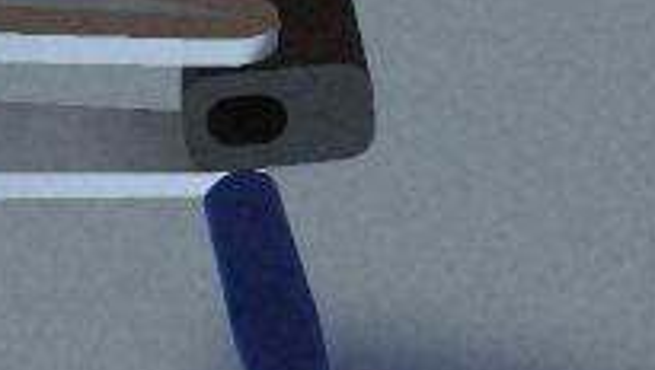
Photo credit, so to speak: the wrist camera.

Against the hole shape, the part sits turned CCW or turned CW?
CCW
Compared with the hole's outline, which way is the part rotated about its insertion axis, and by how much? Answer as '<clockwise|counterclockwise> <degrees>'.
counterclockwise 14
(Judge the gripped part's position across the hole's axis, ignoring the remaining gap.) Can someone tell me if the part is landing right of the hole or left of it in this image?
It's landing left of it.
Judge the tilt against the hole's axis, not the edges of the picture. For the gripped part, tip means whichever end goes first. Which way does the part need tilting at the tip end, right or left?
Right
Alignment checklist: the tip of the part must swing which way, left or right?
right
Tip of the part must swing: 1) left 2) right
2
